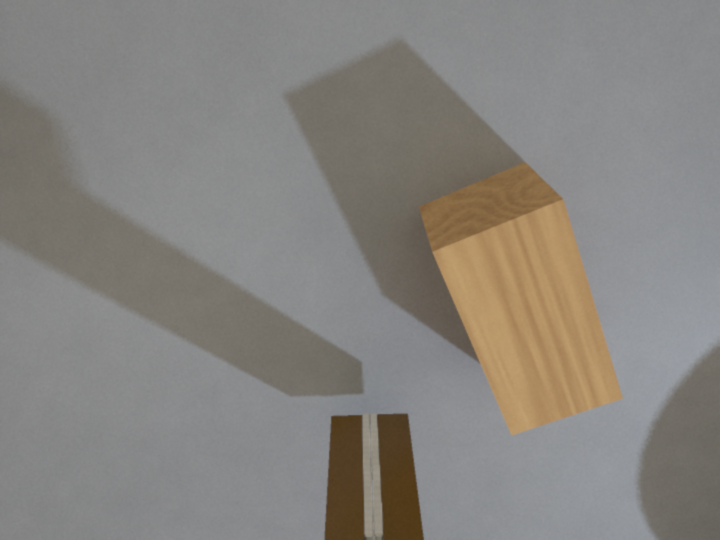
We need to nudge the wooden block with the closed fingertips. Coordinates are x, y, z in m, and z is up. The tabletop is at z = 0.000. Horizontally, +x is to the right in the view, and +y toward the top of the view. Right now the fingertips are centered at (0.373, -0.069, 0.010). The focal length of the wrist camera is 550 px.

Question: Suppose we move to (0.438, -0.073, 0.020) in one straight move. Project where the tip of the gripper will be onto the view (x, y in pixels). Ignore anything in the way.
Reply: (604, 460)

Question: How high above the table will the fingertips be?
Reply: 0.020 m

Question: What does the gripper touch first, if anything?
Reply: Nothing
